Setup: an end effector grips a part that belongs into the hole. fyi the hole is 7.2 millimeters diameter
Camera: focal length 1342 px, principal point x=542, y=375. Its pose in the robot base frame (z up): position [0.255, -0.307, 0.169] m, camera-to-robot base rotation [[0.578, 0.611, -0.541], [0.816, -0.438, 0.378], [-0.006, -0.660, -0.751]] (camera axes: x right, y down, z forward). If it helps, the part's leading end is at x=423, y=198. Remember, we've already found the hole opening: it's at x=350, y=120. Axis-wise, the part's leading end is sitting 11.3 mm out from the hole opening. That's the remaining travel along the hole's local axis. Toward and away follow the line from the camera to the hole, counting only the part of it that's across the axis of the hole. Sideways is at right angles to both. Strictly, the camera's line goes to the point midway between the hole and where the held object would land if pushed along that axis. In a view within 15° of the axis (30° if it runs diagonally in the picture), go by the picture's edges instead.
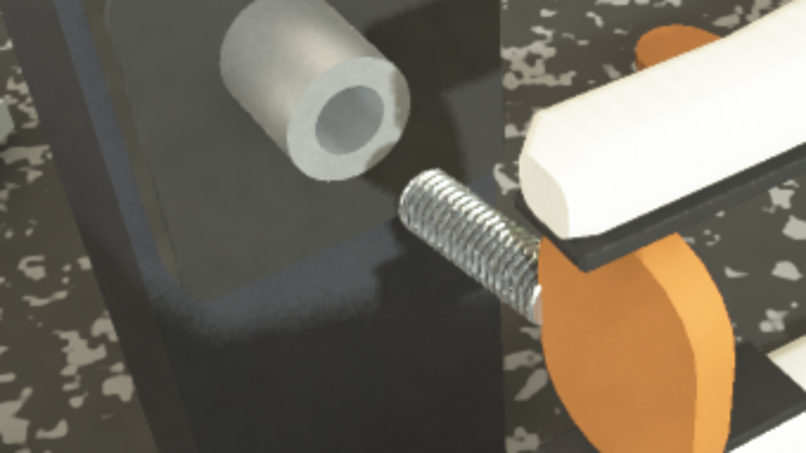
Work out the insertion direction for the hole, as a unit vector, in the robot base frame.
[-1.00, 0.00, 0.00]
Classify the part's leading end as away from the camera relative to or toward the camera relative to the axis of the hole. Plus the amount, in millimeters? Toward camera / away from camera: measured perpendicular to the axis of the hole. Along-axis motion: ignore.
Away, 2 mm
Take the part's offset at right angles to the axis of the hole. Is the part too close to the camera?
No.
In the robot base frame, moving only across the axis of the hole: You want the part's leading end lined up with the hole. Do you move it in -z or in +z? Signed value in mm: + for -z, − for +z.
-2
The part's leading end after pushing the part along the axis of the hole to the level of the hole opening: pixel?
x=359, y=133
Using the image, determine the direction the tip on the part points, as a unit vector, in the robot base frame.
[-0.99, -0.11, -0.06]
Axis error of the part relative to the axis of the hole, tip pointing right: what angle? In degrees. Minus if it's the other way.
-7
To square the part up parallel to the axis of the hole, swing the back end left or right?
Left
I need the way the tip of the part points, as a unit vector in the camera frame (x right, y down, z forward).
[-0.66, -0.52, 0.54]
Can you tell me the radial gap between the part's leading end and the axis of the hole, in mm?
2 mm
